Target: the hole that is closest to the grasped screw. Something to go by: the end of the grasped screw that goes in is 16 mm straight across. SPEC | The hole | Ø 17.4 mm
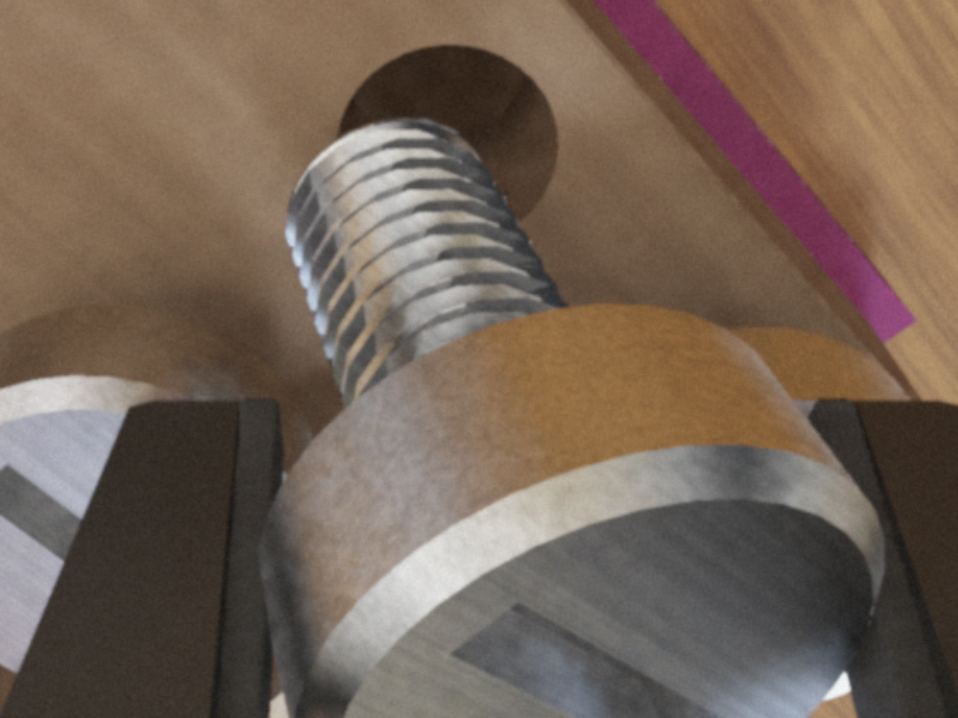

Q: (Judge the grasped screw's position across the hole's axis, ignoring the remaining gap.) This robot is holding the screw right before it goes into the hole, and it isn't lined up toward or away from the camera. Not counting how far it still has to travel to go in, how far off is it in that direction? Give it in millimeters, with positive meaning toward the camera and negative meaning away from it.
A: -1.3 mm
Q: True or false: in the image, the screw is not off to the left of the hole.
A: False
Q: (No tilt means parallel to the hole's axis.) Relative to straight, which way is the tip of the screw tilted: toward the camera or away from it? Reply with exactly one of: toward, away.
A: toward
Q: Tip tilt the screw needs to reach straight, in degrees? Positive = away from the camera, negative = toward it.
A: +10°
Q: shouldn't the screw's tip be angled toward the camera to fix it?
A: no
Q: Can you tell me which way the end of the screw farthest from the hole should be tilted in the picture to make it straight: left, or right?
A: Left
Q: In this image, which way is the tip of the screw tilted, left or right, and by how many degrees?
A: Left, 13 degrees
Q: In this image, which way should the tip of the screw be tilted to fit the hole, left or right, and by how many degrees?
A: Right, 13 degrees
